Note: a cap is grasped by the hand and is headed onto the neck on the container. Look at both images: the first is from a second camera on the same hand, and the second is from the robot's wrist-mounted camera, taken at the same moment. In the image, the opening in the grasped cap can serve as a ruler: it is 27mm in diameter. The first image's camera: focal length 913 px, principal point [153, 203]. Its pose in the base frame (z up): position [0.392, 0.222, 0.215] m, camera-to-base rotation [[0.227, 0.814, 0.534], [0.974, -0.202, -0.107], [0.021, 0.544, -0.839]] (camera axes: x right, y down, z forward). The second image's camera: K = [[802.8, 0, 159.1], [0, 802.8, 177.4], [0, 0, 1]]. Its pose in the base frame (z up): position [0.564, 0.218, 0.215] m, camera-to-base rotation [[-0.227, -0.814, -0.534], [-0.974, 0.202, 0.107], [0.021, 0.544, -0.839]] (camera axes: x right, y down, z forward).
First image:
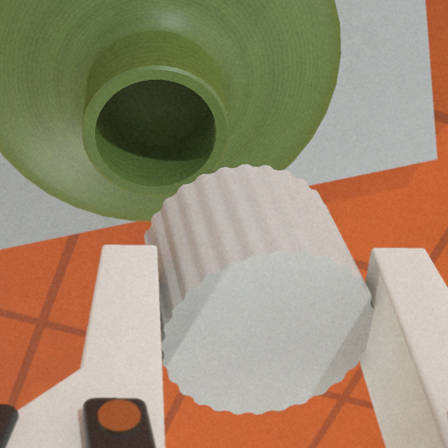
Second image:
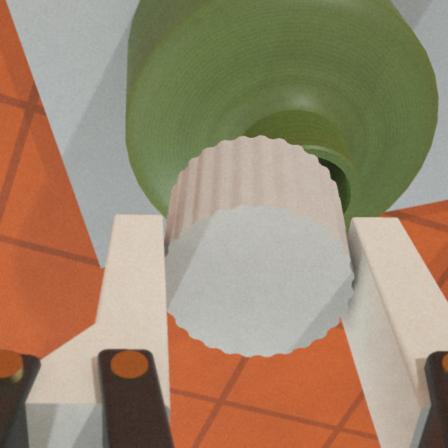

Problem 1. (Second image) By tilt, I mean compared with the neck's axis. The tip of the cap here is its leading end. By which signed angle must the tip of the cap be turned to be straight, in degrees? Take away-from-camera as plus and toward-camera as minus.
-3.2°

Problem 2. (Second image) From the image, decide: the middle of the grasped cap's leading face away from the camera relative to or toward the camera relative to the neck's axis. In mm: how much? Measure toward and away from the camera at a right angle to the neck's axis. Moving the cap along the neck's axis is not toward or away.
Toward, 13.3 mm

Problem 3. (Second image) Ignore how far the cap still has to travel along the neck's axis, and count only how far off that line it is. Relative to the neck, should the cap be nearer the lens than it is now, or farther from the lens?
Farther

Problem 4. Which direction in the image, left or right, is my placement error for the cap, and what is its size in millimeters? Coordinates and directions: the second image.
Left, 9.2 mm

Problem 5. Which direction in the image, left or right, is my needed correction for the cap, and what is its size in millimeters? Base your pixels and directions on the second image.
Right, 9.2 mm

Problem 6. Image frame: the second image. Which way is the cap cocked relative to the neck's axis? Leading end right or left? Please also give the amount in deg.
Right, 5.7°

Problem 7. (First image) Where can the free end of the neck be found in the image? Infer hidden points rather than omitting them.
[155, 134]

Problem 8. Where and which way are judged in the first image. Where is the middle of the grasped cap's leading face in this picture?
[237, 246]

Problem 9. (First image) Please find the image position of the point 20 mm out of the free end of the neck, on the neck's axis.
[158, 198]

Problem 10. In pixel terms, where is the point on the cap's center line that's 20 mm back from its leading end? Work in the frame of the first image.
[266, 330]

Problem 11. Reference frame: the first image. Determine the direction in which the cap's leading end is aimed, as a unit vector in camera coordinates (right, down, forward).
[-0.13, -0.56, 0.82]

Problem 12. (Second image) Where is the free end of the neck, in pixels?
[301, 198]

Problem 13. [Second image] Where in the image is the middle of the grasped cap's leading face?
[254, 210]

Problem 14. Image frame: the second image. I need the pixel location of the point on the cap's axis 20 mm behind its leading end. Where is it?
[255, 279]

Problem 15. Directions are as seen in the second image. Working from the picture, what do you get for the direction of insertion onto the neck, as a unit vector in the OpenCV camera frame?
[-0.02, -0.54, 0.84]

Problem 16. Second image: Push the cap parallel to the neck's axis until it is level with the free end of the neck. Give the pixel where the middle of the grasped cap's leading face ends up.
[243, 157]

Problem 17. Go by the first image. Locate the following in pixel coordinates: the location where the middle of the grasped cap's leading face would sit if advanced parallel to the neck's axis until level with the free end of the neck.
[227, 185]

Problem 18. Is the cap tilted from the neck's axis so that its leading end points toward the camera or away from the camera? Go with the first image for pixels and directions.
Toward

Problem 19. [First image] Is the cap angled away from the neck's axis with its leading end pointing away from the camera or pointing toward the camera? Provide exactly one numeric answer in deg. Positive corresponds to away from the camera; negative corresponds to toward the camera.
-2.2
